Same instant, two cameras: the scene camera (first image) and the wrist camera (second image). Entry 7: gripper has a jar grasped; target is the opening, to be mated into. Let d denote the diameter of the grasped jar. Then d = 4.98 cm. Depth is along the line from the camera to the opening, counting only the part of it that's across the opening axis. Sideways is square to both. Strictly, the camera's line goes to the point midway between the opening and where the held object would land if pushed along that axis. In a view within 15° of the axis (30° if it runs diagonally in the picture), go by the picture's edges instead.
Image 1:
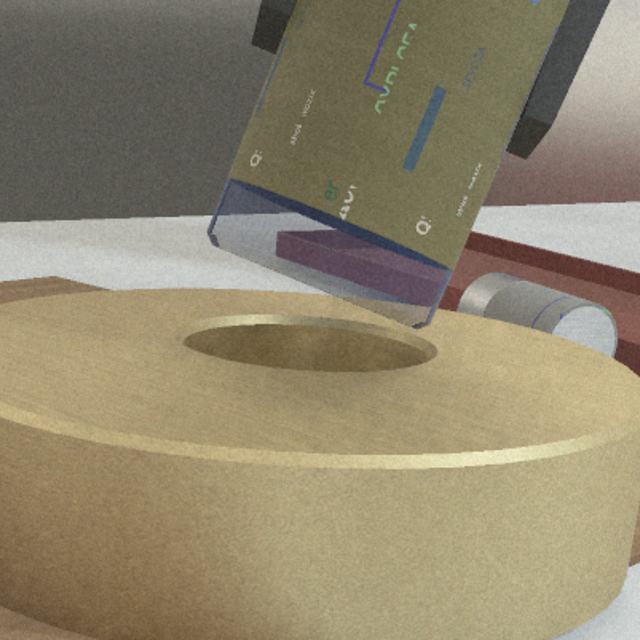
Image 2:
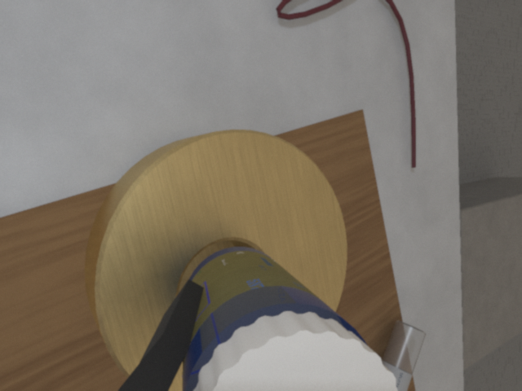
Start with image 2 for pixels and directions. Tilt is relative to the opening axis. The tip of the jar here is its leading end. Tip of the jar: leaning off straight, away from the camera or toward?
Away
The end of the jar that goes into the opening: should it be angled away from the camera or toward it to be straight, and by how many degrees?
Toward the camera, 18°
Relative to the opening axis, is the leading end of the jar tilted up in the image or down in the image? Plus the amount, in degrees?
Up, 10°
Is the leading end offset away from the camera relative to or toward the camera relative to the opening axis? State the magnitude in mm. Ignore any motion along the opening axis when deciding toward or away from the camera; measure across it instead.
Toward, 1.0 mm
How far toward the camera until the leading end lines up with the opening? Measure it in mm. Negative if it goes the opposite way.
-1.0
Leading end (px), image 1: (314, 287)
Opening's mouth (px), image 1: (305, 340)
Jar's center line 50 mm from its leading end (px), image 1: (412, 50)
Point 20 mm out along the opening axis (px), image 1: (313, 243)
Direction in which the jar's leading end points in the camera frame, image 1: [-0.37, 0.90, 0.20]
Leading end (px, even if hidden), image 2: (237, 298)
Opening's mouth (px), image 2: (228, 291)
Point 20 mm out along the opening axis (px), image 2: (248, 303)
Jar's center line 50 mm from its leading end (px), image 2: (257, 341)
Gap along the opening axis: 11.1 mm
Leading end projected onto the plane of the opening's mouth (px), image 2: (226, 291)
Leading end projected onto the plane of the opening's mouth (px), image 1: (310, 340)
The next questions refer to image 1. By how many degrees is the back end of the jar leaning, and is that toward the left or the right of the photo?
18°, toward the right.
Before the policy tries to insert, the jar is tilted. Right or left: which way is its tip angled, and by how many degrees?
Left, 18 degrees
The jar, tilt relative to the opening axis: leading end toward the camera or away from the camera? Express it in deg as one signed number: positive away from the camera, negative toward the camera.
-10
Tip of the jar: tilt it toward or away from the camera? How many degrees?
Away, 10°
